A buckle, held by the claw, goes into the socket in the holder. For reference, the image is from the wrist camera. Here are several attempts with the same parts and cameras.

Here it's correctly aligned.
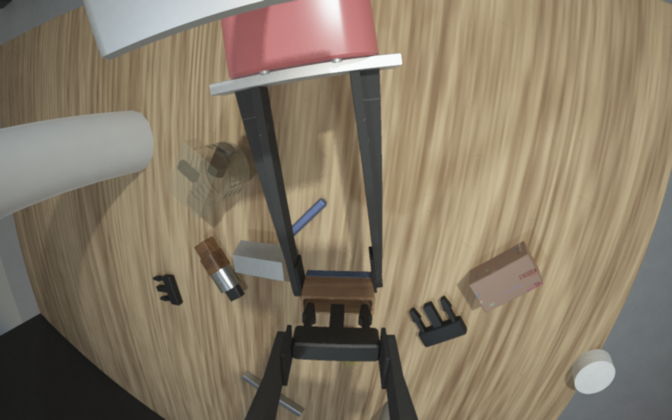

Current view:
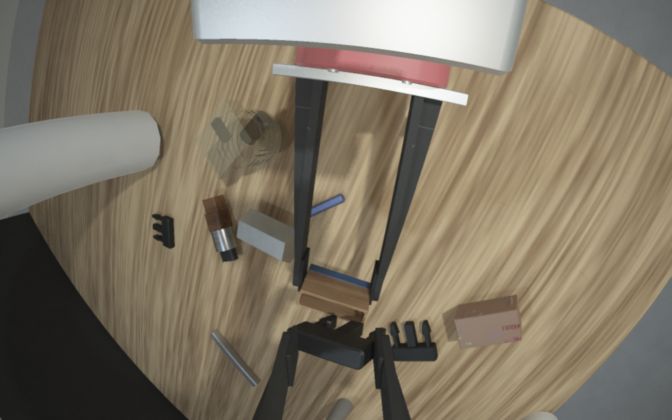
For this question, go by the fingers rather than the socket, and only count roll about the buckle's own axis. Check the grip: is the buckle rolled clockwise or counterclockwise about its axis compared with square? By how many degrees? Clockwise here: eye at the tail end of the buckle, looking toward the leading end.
clockwise, 6 degrees
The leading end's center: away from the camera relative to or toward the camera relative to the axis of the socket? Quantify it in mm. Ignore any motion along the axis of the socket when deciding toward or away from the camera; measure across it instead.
away, 1 mm
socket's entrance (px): (331,308)
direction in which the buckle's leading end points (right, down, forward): [0.47, 0.03, 0.88]

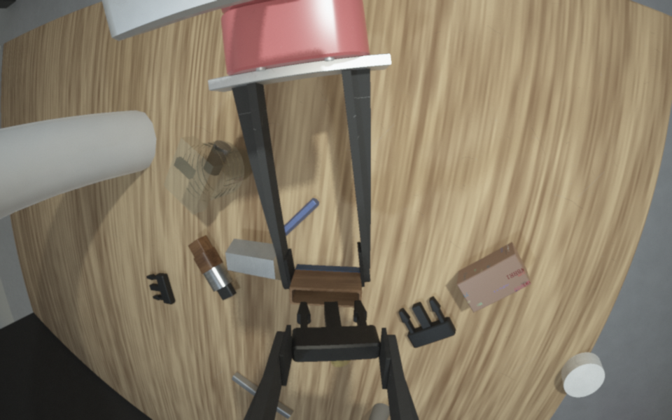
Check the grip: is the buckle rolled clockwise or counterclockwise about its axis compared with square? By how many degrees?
0 degrees
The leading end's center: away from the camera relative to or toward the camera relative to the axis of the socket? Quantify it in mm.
0 mm
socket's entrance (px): (325,298)
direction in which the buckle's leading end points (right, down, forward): [-0.09, -0.34, 0.94]
